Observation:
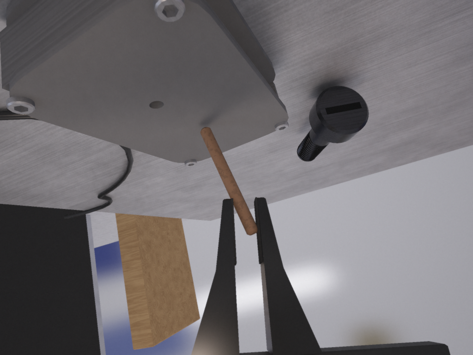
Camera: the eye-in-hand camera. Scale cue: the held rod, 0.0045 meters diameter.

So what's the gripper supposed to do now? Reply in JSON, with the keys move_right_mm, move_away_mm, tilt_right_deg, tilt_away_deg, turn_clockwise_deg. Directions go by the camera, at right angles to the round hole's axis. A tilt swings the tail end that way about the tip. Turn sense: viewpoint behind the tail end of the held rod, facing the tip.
{"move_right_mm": -15.3, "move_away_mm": -20.8, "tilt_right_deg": -10, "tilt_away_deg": 7, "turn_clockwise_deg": 0}
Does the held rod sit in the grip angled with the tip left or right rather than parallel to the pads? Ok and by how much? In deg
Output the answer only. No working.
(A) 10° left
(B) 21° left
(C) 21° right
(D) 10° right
B
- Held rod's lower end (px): (204, 129)
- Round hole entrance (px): (156, 104)
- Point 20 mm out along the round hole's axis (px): (166, 160)
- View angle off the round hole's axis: 59°
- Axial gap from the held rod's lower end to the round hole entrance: 2.0 mm
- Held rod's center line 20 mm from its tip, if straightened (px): (215, 175)
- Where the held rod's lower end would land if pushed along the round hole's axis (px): (203, 124)
